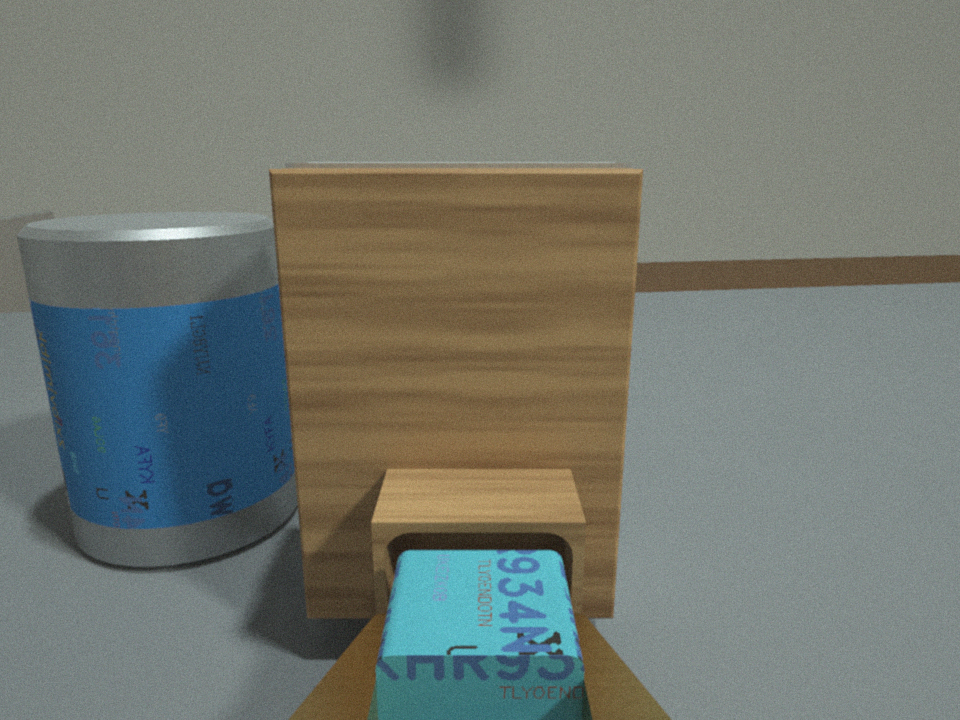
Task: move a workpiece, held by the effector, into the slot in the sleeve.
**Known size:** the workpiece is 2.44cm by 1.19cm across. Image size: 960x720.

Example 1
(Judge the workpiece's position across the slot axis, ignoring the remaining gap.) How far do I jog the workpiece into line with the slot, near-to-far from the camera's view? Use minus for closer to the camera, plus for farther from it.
+1.5 mm
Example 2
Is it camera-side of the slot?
Yes.
